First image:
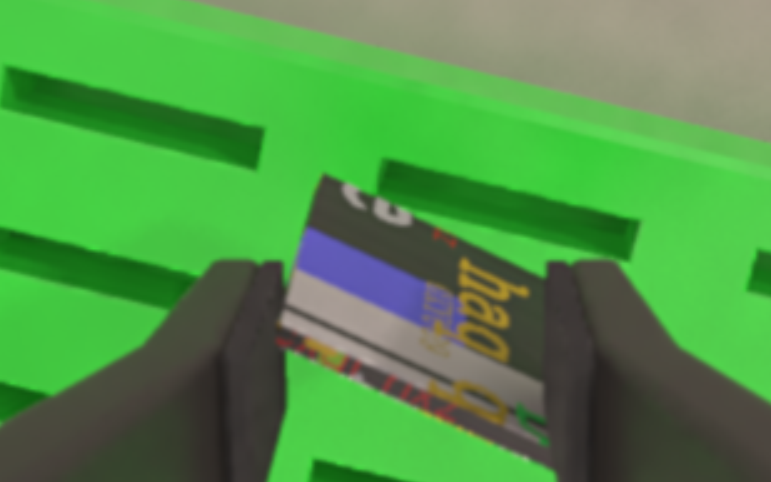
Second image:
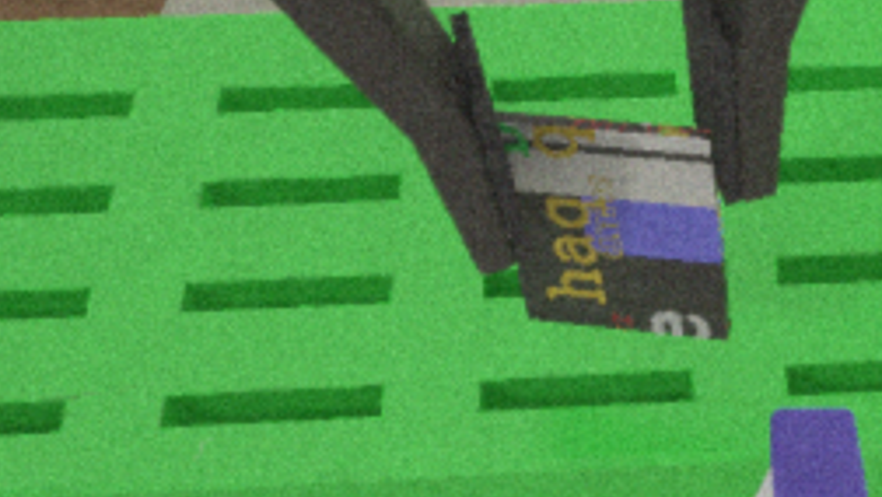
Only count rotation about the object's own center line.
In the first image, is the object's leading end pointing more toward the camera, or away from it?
away

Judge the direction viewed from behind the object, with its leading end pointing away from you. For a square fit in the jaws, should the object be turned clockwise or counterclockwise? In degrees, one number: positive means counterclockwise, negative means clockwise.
27
